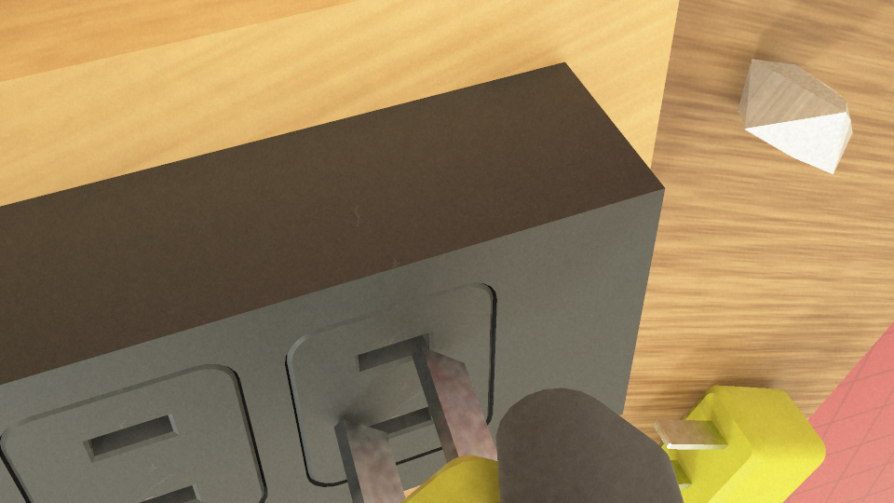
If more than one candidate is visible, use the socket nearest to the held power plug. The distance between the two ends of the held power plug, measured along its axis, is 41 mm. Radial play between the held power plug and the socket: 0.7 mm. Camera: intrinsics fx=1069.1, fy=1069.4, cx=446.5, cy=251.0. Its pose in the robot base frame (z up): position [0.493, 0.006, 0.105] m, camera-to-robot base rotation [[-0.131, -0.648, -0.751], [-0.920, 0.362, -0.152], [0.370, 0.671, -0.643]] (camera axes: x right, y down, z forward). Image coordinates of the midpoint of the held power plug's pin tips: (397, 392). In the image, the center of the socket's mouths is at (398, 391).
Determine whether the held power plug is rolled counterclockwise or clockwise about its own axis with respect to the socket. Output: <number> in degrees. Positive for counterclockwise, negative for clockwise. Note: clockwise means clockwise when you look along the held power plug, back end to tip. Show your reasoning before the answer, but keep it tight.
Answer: Across its tip, its midline runs from (355, 430) to (442, 352)
Matched to the socket, that would run from (400, 430) to (394, 350)
So it's rolled about 44° clockwise
Answer: -44
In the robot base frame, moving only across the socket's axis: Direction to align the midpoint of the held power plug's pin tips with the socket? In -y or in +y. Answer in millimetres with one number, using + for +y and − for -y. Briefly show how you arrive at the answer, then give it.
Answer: Move right ≈ 0.1 mm, along [0.07, -1.00, 0.00]
Move away from the camera ≈ 1.1 mm, along [-1.00, -0.07, 0.00]
y: 0.1 × -1.0 + 1.1 × -0.07 = -0.2 mm
Answer: -0.2
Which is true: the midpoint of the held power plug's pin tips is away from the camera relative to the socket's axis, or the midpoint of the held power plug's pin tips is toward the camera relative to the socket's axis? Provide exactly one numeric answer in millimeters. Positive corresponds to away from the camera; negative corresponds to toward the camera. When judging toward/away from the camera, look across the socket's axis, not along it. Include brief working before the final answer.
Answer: Tip at (397, 392), socket at (398, 391)
Gap along the axis ≈ 0.8 mm
Pushed straight in, it lands at (395, 386)
Its miss has a component of 5.9 px toward the camera
Scale that way ≈ 5.37 px/mm
Offset = 5.9 / 5.37 = 1.1 mm
Answer: -1.1
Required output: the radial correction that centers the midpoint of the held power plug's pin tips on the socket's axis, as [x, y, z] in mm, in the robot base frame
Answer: [-1.1, -0.2, 0.0]
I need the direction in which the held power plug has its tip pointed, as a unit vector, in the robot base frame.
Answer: [-0.01, -0.10, -0.99]
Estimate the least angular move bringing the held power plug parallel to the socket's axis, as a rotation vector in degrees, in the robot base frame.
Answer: [6, -1, 0]
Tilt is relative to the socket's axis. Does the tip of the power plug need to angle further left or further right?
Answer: Further left
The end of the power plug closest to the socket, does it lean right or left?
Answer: It leans right.
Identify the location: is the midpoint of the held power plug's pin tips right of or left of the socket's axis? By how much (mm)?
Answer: 0.1 mm left
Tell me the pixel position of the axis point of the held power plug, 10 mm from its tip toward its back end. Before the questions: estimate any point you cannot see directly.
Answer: (422, 471)
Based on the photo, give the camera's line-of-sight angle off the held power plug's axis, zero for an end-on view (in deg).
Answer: 54
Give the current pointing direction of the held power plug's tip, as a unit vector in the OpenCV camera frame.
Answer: [-0.27, -0.69, 0.67]
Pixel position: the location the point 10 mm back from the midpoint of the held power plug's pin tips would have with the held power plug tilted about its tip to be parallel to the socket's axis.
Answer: (431, 468)
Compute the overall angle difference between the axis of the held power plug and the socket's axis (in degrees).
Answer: 6
